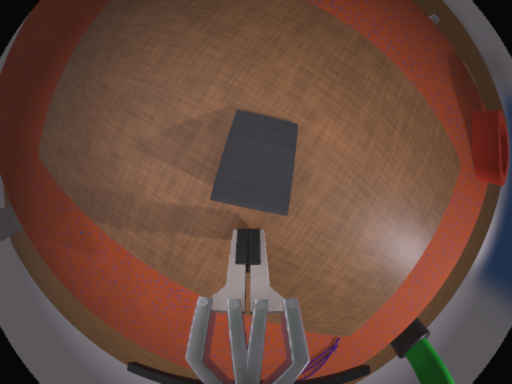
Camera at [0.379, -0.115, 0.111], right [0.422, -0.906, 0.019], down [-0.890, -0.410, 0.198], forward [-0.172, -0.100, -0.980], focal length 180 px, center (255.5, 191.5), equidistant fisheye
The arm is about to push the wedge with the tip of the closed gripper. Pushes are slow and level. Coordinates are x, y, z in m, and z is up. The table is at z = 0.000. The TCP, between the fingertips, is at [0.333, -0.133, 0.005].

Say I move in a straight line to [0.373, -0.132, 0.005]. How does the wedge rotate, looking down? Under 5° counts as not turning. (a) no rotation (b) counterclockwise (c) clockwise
b

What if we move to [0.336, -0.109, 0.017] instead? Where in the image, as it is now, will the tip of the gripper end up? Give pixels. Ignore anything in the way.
[211, 223]

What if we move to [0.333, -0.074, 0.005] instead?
[166, 197]
